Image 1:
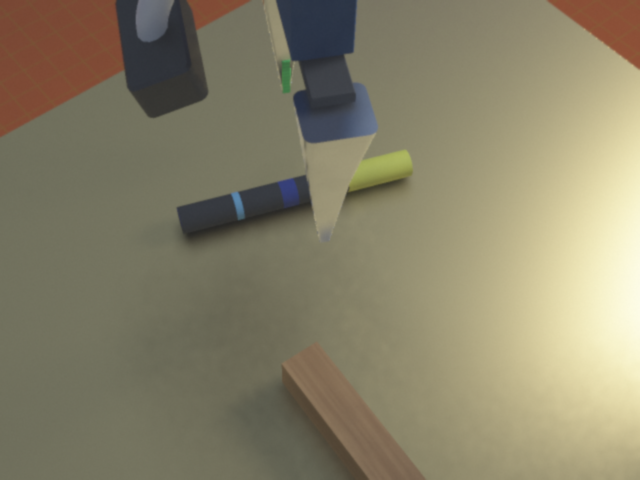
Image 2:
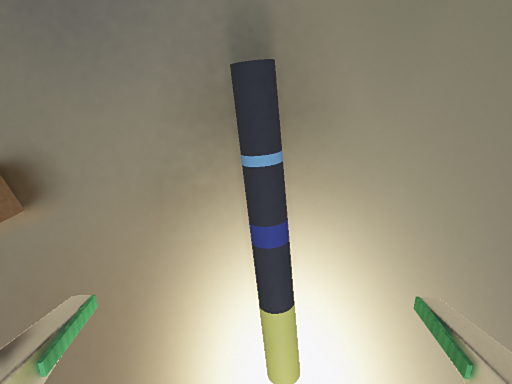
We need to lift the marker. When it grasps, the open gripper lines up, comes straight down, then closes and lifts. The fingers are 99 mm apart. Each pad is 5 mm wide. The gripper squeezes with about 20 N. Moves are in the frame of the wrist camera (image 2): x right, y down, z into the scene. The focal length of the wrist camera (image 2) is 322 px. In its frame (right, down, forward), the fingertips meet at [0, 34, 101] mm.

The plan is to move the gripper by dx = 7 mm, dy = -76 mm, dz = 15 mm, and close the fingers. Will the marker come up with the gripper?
Yes.

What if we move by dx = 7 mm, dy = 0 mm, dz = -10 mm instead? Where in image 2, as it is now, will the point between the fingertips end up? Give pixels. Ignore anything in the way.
[279, 313]
